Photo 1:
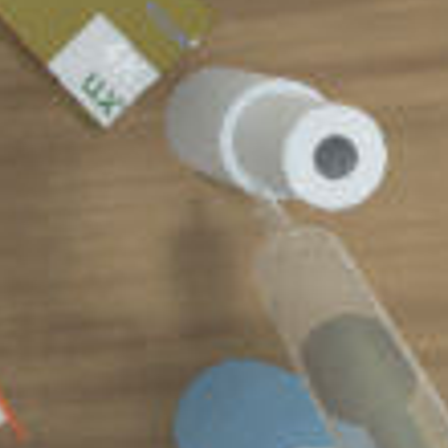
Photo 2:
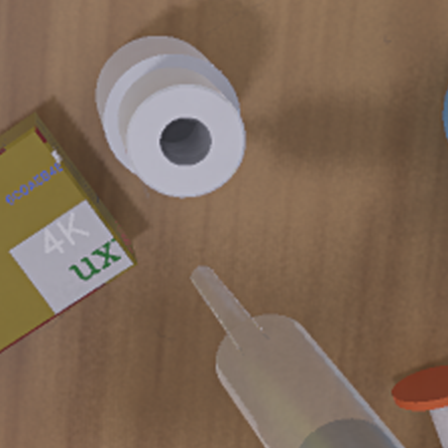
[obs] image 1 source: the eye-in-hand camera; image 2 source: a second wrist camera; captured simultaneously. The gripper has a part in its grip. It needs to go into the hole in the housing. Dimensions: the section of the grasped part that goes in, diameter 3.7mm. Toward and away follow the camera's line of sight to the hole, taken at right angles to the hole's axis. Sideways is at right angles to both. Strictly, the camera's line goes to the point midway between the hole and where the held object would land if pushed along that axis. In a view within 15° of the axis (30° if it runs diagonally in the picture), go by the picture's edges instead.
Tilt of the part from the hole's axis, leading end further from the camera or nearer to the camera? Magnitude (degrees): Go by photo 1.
Further, 4°
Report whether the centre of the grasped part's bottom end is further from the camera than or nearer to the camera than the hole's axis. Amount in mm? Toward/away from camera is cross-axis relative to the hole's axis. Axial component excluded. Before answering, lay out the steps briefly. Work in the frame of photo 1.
Leading end at [259, 194], hole at [335, 157]
Gap along the axis ≈ 10.6 mm
Pushed straight in, it lands at [231, 182]
Its miss has a component of 88.4 px nearer to the camera
Scale that way ≈ 6.42 px/mm
Offset = 88.4 / 6.42 = 13.8 mm
So: Nearer, 13.8 mm
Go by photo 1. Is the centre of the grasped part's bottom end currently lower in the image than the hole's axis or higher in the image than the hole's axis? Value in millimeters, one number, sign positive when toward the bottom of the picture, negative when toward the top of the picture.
9.1
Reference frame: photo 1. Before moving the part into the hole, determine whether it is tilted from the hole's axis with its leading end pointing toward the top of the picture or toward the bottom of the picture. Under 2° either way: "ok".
Up
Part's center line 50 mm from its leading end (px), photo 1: [363, 380]
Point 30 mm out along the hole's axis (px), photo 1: [442, 191]
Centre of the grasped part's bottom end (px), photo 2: [202, 275]
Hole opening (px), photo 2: [185, 141]
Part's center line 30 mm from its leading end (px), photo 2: [288, 390]
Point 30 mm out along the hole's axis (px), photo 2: [211, 184]
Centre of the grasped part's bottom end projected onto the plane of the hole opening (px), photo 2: [193, 256]
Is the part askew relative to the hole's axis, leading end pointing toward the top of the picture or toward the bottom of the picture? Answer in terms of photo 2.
Up
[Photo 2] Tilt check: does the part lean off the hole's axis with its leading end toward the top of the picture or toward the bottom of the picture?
Up
